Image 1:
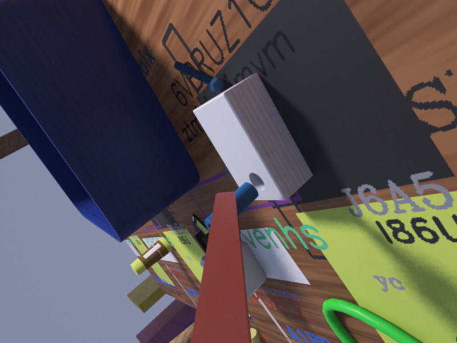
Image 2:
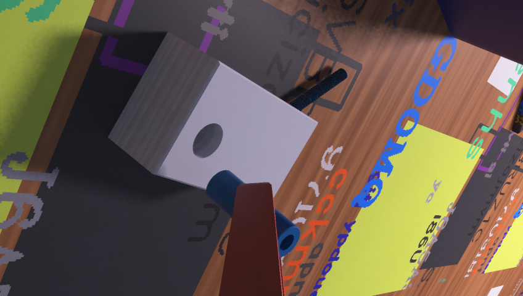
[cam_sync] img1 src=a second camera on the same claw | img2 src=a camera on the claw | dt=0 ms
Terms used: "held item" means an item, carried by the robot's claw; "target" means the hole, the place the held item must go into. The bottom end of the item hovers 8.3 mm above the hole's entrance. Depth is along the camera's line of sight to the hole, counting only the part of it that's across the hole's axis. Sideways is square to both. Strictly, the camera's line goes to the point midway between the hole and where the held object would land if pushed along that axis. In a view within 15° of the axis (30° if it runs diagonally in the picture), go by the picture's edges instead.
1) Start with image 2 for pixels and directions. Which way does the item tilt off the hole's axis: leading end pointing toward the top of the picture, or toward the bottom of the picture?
up
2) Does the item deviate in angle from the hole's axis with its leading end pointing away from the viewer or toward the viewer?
away
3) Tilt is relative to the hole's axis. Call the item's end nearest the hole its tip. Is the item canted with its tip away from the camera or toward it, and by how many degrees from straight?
Tip away from the camera, 2°
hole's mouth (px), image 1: [256, 181]
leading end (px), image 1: [250, 189]
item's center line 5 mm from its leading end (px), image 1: [242, 197]
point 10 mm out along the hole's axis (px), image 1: [240, 195]
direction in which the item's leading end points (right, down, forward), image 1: [0.66, -0.58, 0.48]
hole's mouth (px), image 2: [208, 140]
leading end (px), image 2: [219, 184]
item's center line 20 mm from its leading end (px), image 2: [278, 235]
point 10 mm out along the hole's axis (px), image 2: [237, 161]
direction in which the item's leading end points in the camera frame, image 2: [-0.64, -0.48, 0.60]
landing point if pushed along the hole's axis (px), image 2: [196, 167]
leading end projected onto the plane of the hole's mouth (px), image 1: [264, 178]
